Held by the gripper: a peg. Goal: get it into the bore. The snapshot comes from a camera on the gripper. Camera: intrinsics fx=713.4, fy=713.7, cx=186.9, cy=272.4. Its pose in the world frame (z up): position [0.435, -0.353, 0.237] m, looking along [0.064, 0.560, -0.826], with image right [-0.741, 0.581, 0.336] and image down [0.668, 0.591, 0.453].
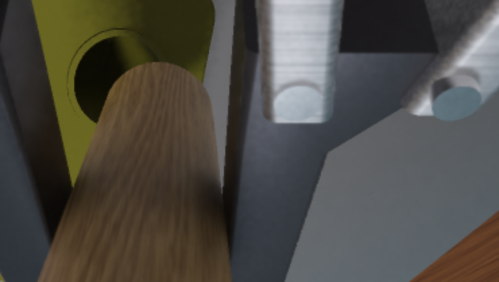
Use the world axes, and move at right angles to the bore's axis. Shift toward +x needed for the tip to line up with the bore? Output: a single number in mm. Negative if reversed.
1
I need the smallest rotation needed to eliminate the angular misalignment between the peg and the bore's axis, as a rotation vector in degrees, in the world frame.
[-12, -15, 0]
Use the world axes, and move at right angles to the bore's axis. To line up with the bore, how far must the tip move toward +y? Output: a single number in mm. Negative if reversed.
1
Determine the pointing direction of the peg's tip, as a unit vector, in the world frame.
[-0.26, 0.21, -0.94]
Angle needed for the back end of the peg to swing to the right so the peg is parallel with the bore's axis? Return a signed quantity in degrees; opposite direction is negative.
20
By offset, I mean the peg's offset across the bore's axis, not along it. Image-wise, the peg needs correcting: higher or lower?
Lower
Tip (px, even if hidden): x=159, y=114
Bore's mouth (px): x=119, y=83
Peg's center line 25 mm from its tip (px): x=154, y=153
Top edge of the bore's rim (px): x=117, y=36
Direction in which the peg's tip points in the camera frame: [0.00, -0.48, 0.88]
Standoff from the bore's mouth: 33 mm
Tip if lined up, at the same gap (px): x=159, y=119
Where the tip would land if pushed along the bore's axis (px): x=119, y=79
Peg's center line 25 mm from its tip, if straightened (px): x=199, y=150
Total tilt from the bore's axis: 20°
